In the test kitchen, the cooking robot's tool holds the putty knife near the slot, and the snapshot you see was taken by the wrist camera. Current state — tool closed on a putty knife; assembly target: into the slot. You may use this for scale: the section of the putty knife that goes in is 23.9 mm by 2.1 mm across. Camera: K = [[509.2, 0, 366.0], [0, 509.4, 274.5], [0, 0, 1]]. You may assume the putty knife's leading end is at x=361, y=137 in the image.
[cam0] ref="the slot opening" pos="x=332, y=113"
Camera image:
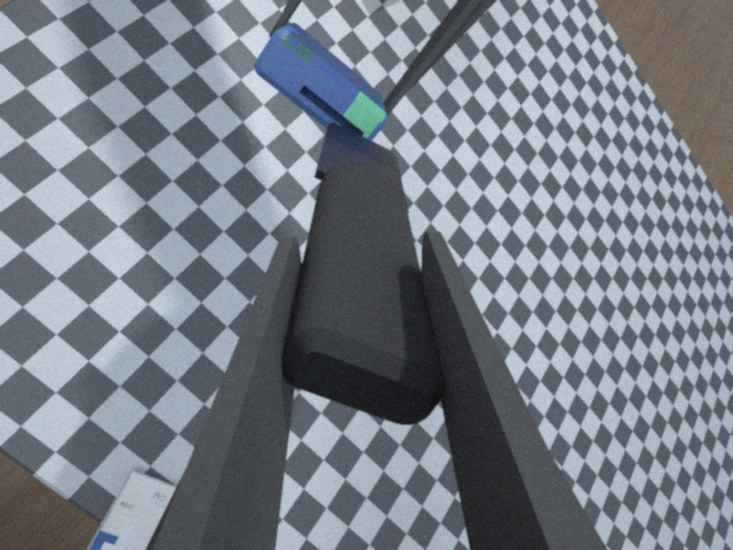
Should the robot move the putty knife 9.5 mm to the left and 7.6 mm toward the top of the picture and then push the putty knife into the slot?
No. Twist the putty knife 12° clockwise, as seen from its rear end. Then make that move, and slide it straight in.

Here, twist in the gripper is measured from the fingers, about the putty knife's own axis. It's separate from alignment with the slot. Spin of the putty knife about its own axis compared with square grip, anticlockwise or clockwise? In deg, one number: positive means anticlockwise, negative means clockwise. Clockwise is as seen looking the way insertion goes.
-28

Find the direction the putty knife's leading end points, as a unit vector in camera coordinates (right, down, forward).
[-0.01, -0.48, 0.88]

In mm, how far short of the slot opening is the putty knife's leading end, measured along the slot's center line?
Can't tell exactly from nearly end-on: about 0 to 16 mm. A side view would settle it.

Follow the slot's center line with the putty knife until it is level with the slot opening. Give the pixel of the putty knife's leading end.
x=361, y=136

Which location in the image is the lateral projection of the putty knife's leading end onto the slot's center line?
x=332, y=114

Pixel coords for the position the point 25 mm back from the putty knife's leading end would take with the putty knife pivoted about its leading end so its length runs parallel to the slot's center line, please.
x=363, y=159

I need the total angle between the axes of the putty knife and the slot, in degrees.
1
